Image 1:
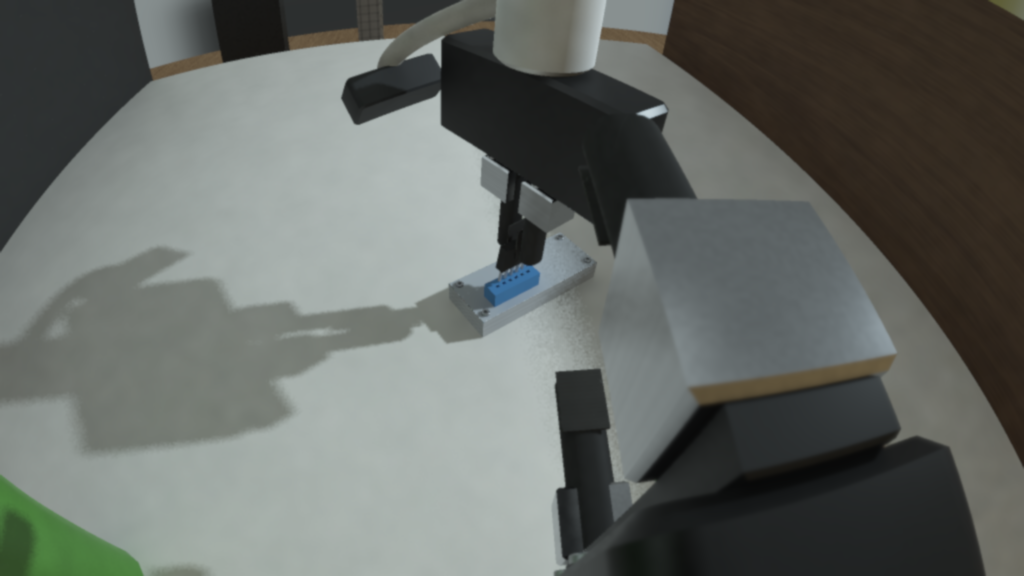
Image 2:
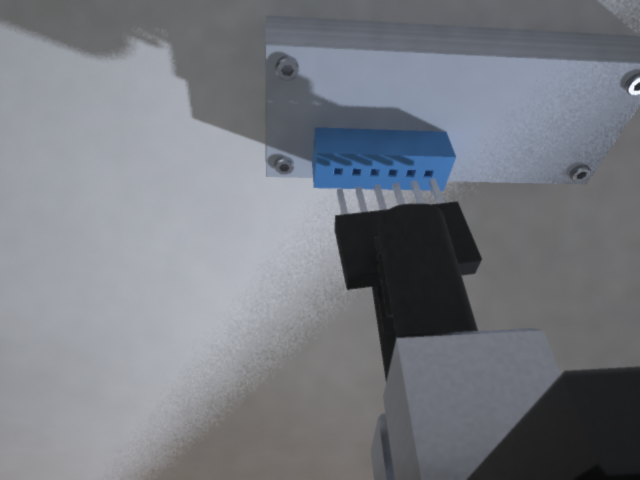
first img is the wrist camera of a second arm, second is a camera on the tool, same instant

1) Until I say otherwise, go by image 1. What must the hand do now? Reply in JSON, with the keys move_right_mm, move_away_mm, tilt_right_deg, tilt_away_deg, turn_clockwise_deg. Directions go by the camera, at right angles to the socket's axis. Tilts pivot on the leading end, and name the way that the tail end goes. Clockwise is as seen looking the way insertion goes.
{"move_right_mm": 0.0, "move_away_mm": 0.1, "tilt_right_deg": -6, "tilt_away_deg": -1, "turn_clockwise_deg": 5}
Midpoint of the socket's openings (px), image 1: x=512, y=278
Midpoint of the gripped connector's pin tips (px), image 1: x=513, y=273
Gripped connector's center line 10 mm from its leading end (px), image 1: x=516, y=262
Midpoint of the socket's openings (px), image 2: x=383, y=172
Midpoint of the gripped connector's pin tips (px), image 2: x=386, y=185
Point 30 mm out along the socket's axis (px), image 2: x=401, y=257
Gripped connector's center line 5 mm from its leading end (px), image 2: x=390, y=199
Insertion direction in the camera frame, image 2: [-0.05, -0.75, 0.66]
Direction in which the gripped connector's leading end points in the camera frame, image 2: [-0.14, -0.79, 0.60]
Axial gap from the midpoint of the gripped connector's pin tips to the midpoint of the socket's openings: 5.1 mm
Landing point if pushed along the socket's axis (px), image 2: x=383, y=173
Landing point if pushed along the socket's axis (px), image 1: x=512, y=278
